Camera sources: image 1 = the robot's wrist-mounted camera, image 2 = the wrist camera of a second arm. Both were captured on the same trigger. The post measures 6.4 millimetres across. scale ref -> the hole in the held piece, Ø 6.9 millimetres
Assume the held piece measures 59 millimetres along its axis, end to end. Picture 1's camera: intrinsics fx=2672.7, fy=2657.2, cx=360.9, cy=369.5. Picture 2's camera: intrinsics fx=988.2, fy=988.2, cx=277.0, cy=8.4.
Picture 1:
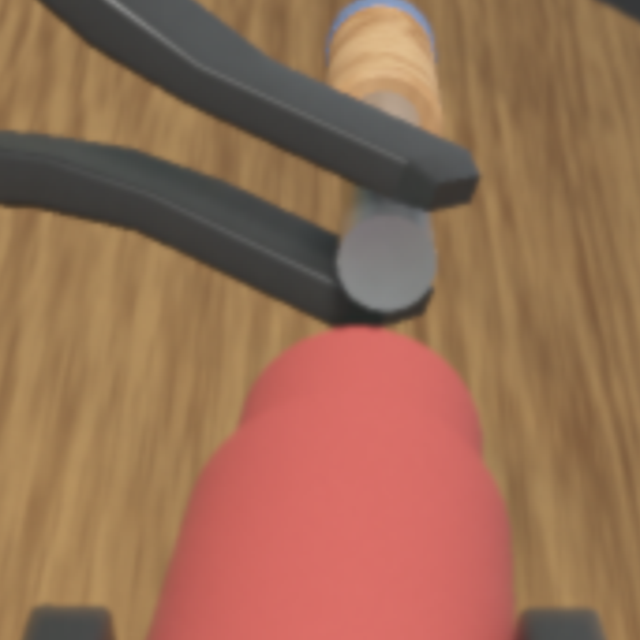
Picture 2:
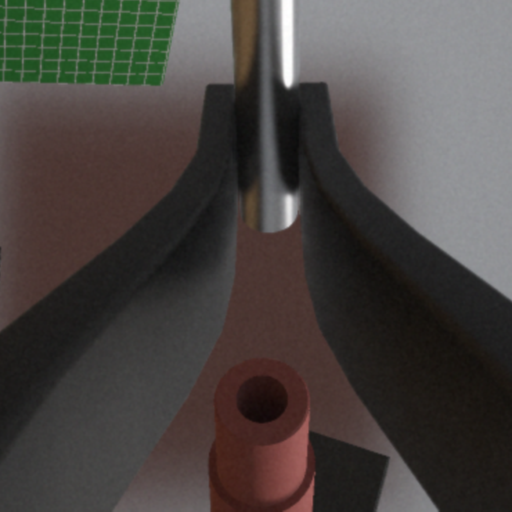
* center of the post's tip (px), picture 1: [386, 262]
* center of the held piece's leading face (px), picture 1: [359, 444]
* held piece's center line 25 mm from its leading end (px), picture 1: [337, 623]
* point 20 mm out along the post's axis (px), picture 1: [389, 344]
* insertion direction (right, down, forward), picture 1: [0.00, -0.27, 0.96]
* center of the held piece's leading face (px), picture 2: [262, 398]
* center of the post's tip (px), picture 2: [268, 209]
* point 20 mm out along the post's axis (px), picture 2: [270, 316]
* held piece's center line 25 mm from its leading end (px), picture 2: [261, 494]
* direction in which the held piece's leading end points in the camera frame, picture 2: [0.01, -0.80, -0.60]
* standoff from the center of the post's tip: 37 mm
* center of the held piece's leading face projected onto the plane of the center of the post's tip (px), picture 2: [256, 218]
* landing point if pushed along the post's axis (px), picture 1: [361, 274]
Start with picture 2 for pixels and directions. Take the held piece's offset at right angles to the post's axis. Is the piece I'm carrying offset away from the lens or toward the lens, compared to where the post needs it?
It's offset toward the lens.
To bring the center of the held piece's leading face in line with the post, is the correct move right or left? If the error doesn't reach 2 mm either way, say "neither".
neither
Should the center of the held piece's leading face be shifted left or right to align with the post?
right
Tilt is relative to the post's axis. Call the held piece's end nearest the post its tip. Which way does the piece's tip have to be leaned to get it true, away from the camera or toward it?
Toward
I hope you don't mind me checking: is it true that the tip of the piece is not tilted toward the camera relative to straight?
Yes
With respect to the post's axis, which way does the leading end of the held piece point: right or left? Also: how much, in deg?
right, 1°
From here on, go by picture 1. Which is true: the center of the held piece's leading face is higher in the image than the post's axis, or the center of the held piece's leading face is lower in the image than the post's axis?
lower
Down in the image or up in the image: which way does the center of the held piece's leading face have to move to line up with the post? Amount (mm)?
up, 1 mm
